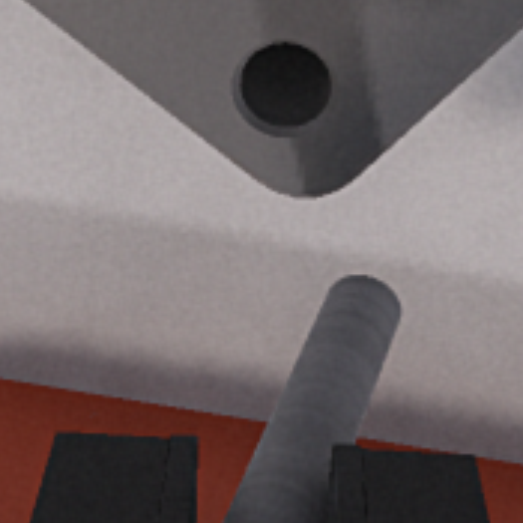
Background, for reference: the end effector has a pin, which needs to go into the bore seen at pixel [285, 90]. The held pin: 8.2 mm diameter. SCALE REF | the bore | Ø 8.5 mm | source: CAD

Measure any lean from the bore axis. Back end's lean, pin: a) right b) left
b
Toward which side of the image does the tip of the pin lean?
Right
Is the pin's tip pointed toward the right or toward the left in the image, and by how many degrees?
Toward the right, 12°
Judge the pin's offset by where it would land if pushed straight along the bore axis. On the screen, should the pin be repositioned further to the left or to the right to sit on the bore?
It should be repositioned further to the left.
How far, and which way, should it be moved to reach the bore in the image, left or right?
9.4 mm left
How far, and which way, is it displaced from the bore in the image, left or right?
9.4 mm right
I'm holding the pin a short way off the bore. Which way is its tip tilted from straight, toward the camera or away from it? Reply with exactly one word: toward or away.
away
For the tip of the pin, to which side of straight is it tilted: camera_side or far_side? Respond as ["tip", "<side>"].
["tip", "far_side"]
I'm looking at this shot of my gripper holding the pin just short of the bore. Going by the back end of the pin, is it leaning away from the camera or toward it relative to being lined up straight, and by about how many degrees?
Toward the camera, 3°
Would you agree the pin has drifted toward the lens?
No
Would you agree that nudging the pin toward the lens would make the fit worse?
No
